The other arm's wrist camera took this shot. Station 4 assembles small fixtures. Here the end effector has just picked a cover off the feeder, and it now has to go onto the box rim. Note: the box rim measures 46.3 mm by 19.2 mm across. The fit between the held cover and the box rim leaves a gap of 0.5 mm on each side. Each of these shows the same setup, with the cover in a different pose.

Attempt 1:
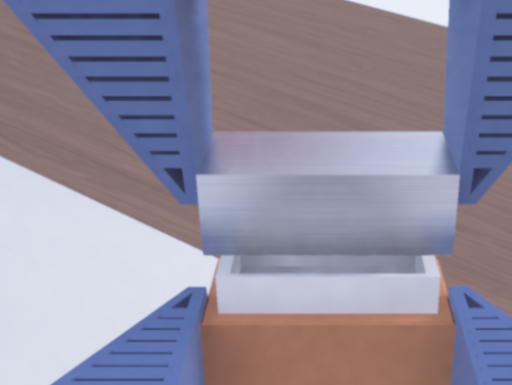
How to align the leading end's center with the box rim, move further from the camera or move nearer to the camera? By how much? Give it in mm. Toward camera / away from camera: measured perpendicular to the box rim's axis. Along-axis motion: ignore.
0 mm

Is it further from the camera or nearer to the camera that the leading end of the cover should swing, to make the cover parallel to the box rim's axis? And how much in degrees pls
0°
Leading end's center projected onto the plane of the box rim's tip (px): (327, 253)

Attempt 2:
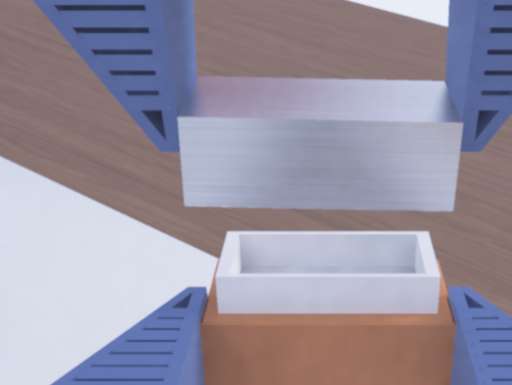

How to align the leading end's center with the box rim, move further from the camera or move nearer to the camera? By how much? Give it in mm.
Further, 5 mm

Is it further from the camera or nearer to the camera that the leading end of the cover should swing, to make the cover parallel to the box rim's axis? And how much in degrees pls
Nearer, 2°
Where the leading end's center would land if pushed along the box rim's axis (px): (320, 264)

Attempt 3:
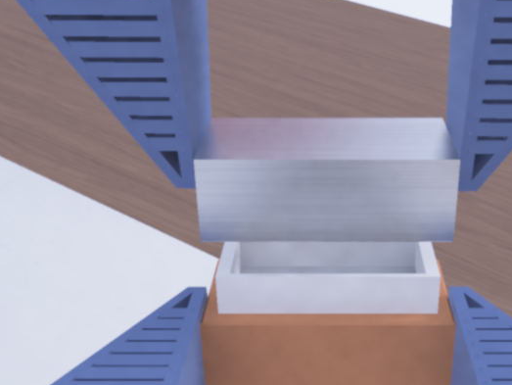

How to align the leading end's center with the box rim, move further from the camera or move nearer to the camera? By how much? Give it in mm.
0 mm

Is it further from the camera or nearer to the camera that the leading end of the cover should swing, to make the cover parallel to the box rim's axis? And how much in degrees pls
0°
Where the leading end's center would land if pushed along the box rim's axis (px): (327, 253)

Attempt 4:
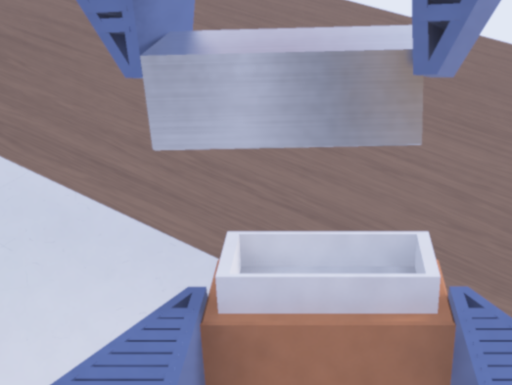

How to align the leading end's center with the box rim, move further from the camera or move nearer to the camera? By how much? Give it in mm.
0 mm

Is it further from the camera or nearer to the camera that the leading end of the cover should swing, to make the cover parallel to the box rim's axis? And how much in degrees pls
Further, 2°
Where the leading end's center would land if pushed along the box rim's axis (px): (294, 254)

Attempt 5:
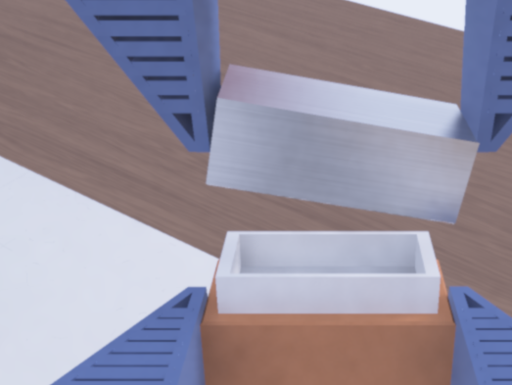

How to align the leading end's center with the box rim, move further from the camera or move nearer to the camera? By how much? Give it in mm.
Nearer, 2 mm

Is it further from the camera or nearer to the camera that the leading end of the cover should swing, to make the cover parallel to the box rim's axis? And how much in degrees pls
0°
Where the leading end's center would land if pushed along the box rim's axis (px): (330, 247)

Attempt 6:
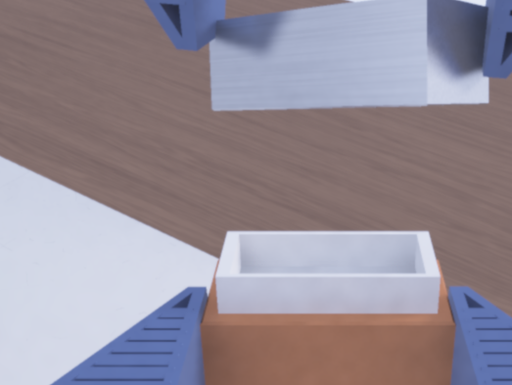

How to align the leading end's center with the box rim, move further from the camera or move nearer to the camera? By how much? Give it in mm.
Further, 2 mm

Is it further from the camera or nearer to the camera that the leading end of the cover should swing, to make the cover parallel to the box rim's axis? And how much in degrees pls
Further, 19°
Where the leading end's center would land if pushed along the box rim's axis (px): (342, 258)

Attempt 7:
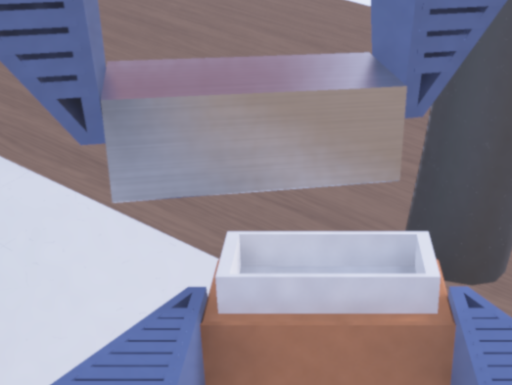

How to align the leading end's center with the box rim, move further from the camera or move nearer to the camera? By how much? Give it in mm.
Further, 11 mm

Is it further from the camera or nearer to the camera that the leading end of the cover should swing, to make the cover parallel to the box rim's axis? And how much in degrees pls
0°
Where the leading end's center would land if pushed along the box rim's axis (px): (259, 283)

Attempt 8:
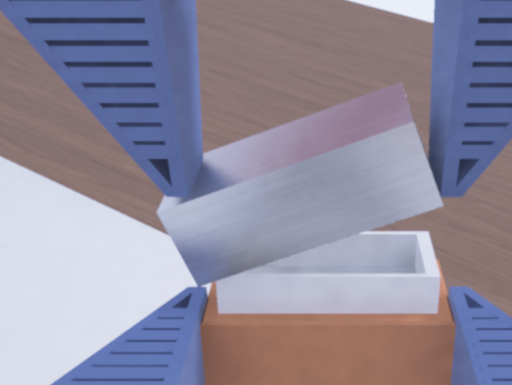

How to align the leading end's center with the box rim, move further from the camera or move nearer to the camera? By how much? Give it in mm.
Further, 5 mm

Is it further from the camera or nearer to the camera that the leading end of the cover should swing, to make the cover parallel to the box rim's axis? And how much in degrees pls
Nearer, 1°
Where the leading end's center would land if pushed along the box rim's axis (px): (318, 266)
